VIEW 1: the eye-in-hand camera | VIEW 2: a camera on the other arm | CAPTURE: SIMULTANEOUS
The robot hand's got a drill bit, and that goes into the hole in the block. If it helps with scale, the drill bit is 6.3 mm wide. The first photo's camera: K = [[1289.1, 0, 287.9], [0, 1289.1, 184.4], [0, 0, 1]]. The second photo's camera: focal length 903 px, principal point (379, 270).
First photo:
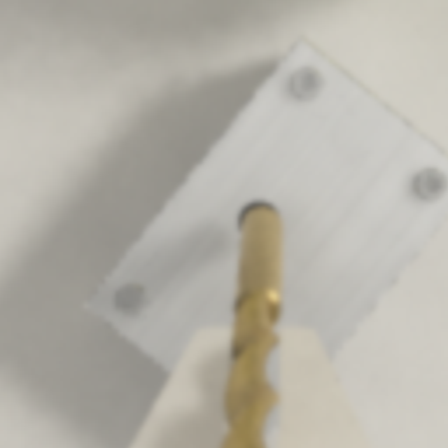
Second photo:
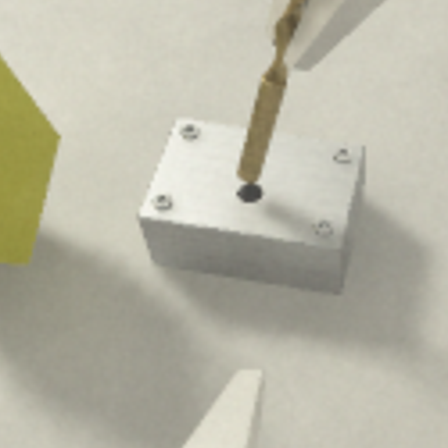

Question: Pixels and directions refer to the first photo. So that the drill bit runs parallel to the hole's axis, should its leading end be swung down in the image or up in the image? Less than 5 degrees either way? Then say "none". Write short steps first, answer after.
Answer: Leading end at (262, 225)
50 mm back along its center line: (254, 365)
If it were straight, that would be at (259, 237)
The difference has a component of 129.9 px down in the image
At about 8.68 px/mm, that's 129.9 / 8.68 = 15.0 mm
Its rear end leans asin(15.0 / 50) = 17° that way, so its leading end points up in the image
Answer: down

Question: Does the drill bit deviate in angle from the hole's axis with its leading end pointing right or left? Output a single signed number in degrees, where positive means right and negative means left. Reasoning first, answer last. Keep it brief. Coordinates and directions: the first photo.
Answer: Leading end at (262, 225)
50 mm back along its center line: (254, 365)
If it were straight, that would be at (259, 237)
The difference has a component of 5.1 px left
At about 8.68 px/mm, that's 5.1 / 8.68 = 0.6 mm
Its rear end leans asin(0.6 / 50) = 1° that way, so its leading end points right
Answer: 1
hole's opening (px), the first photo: (259, 222)
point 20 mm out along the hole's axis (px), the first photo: (257, 225)
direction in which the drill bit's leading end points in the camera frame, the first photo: [0.00, -0.29, 0.96]
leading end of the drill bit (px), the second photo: (247, 176)
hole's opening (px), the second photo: (250, 193)
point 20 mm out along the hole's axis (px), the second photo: (242, 144)
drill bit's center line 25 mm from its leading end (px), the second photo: (267, 105)
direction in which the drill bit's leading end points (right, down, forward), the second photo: [-0.30, 0.62, 0.72]
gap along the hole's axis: 6.4 mm
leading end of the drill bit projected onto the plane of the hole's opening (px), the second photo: (250, 191)
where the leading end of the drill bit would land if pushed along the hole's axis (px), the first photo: (263, 224)

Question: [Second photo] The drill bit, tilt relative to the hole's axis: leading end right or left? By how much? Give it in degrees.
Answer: left, 17 degrees

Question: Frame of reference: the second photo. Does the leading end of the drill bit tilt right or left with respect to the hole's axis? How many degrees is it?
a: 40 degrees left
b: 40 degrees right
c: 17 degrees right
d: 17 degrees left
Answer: d
